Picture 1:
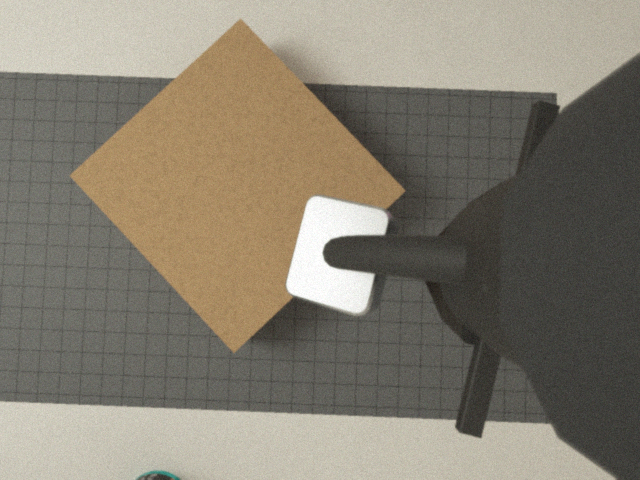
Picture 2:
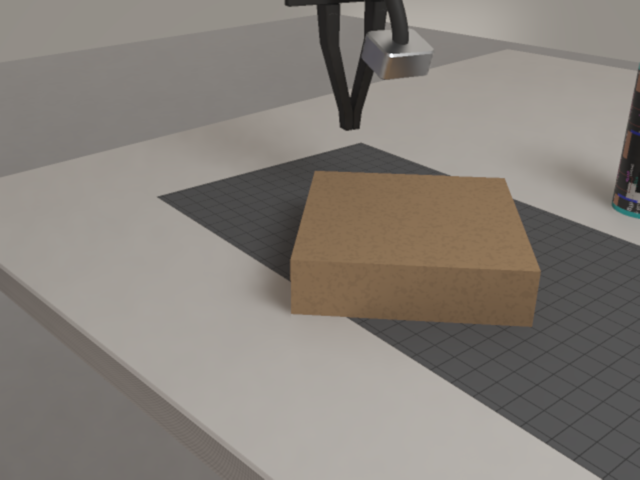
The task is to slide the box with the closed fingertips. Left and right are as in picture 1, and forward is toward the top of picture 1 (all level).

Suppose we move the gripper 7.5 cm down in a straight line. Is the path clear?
No
